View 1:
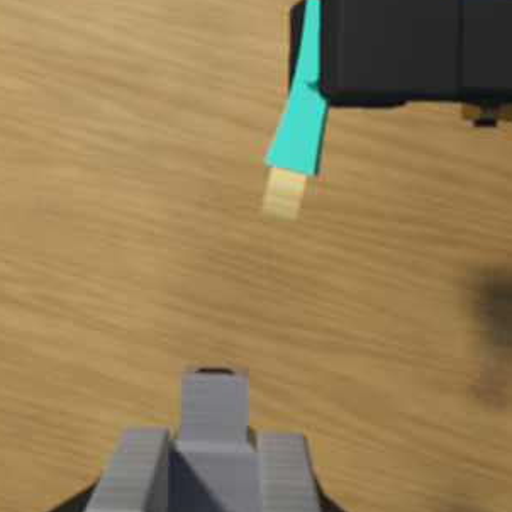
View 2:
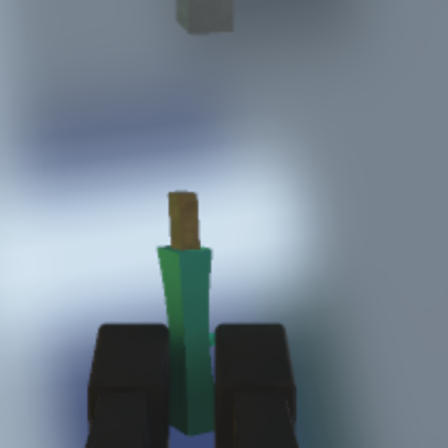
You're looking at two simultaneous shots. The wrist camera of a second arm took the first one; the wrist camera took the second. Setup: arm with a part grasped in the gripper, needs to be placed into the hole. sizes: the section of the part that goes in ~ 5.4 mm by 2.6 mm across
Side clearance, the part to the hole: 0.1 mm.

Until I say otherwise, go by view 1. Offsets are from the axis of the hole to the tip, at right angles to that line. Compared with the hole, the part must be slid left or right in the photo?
Left
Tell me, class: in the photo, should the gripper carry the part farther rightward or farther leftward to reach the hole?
It should carry it farther leftward.
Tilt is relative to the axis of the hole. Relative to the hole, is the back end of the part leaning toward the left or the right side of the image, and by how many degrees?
Toward the right side, 13.8 degrees
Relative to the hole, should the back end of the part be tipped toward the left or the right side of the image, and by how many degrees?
Toward the left side, 13.8 degrees
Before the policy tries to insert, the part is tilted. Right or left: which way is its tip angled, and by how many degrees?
Left, 13.8 degrees
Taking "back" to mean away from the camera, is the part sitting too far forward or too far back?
too far back
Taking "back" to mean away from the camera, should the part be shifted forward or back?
forward
